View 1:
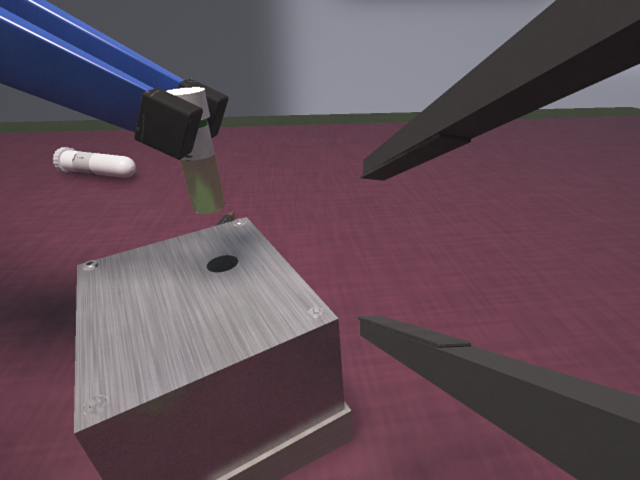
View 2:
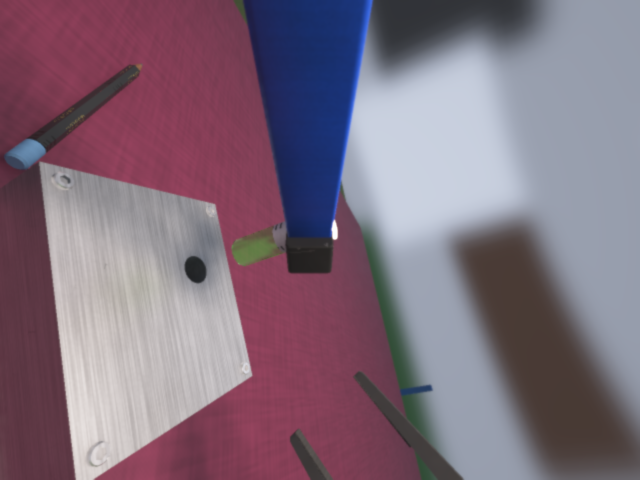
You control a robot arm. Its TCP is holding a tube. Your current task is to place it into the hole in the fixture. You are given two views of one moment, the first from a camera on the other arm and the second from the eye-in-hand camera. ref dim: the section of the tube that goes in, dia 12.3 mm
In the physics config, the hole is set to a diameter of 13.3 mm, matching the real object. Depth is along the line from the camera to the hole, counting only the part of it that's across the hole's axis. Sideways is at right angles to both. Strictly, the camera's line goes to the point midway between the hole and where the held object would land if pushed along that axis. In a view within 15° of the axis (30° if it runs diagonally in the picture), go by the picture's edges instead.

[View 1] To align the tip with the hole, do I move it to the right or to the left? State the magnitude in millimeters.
Left, 0.1 mm
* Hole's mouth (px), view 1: (222, 263)
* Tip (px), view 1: (209, 207)
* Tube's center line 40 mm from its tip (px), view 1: (184, 102)
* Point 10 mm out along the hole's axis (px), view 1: (217, 243)
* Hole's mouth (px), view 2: (196, 269)
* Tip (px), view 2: (240, 253)
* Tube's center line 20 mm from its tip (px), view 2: (278, 239)
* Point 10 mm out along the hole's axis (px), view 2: (212, 263)
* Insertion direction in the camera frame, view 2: [-0.89, 0.30, 0.33]
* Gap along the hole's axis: 25.9 mm
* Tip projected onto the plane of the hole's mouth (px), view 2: (196, 268)
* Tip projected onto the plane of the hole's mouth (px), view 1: (222, 263)
